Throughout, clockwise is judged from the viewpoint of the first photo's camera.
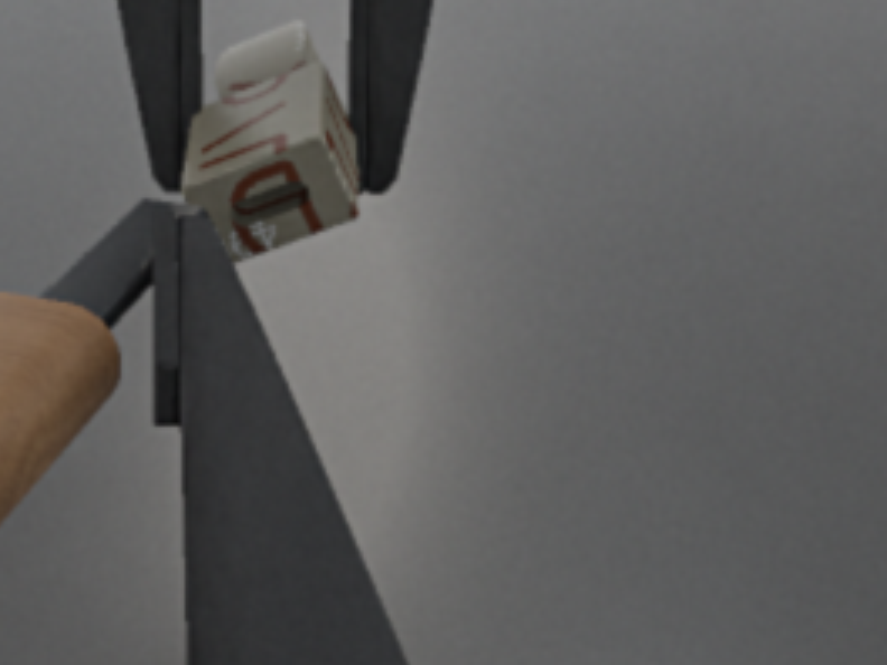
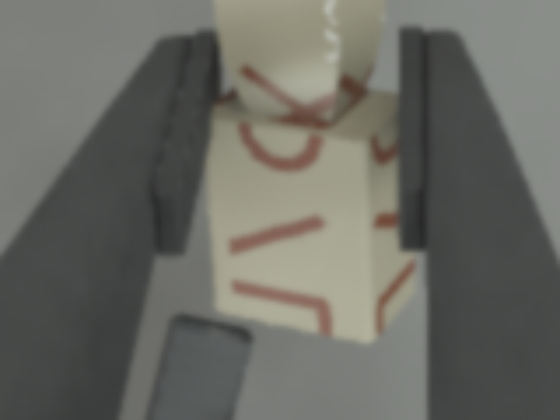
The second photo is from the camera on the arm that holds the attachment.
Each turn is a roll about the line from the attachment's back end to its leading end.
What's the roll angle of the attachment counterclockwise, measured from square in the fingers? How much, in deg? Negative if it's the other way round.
23.1
